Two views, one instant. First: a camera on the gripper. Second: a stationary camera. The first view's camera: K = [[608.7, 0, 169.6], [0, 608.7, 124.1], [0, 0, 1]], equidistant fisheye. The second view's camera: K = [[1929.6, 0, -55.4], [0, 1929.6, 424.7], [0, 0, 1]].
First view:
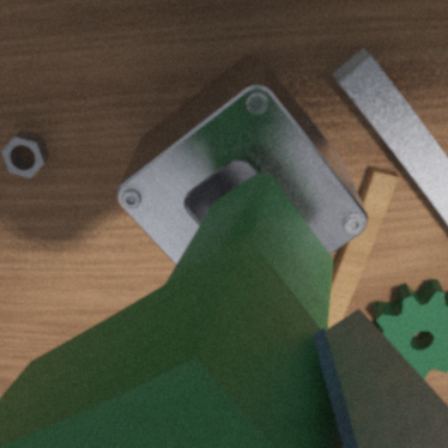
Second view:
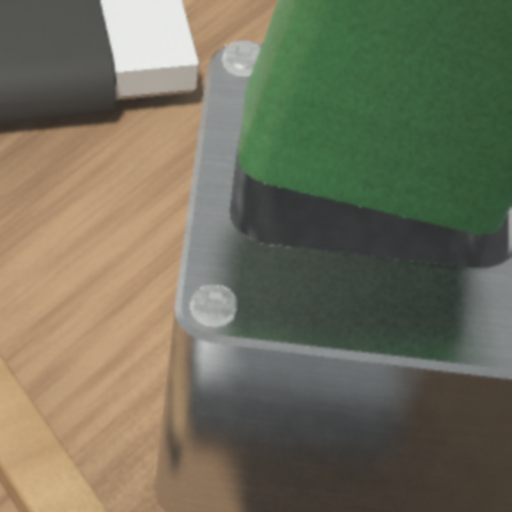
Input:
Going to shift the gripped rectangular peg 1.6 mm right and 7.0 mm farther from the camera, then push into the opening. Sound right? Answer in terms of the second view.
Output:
No. Tilt the gripped rectangular peg's tail end 9 degrees left and 7 degrees closer to the camera, pivoting on its tip. Then make that move, and slide it straight in.
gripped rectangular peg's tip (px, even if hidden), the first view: [272, 236]
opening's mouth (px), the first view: [249, 223]
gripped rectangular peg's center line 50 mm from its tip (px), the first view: [245, 322]
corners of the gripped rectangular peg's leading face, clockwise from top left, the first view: [208, 207], [265, 170], [335, 264], [278, 297]
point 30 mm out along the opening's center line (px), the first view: [251, 271]
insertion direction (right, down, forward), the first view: [0.10, -0.31, 0.95]
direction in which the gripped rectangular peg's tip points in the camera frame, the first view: [0.27, -0.24, 0.93]
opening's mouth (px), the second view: [374, 189]
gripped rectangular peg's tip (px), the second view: [370, 157]
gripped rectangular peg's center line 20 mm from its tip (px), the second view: [418, 49]
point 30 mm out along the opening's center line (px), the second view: [408, 40]
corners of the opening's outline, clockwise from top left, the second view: [247, 115], [511, 143], [510, 267], [233, 235]
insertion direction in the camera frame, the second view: [0.02, 0.58, 0.81]
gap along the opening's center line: 13.5 mm
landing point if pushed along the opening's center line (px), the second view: [356, 220]
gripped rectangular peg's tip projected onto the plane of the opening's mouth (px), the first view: [269, 216]
